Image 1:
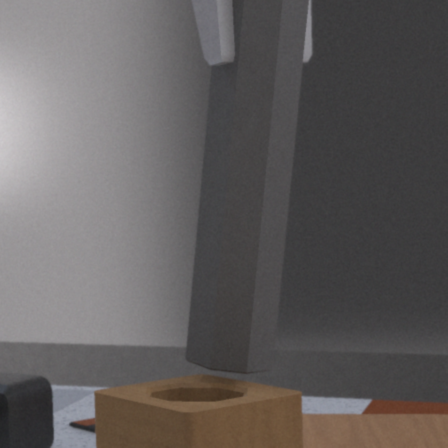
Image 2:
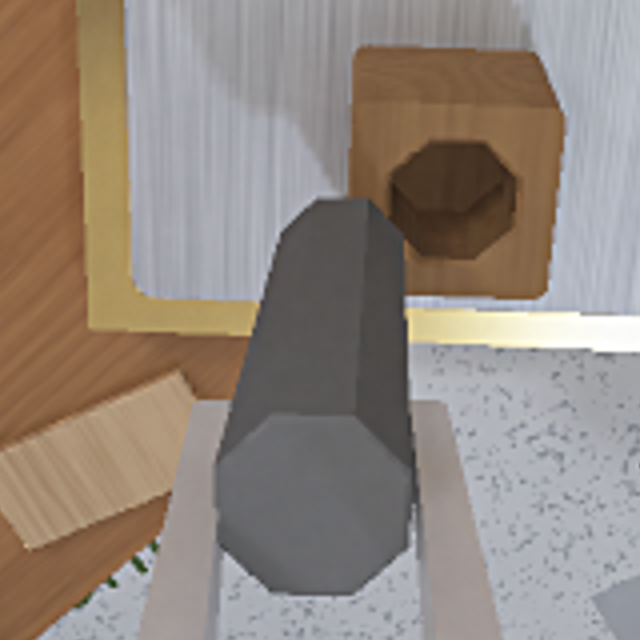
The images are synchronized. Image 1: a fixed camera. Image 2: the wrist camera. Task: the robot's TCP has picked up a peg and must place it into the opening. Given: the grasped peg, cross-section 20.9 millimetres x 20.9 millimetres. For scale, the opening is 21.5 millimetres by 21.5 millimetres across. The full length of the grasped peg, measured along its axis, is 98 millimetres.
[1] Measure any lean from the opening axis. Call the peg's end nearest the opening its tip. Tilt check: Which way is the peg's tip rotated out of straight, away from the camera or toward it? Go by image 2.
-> The tip is rotated 8° away from the camera.

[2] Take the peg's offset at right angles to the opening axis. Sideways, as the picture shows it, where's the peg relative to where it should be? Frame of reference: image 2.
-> Too far left

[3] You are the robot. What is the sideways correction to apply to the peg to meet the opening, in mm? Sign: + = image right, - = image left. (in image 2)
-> +19 mm

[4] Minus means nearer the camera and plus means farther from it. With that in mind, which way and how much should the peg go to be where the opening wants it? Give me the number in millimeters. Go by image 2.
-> -7 mm
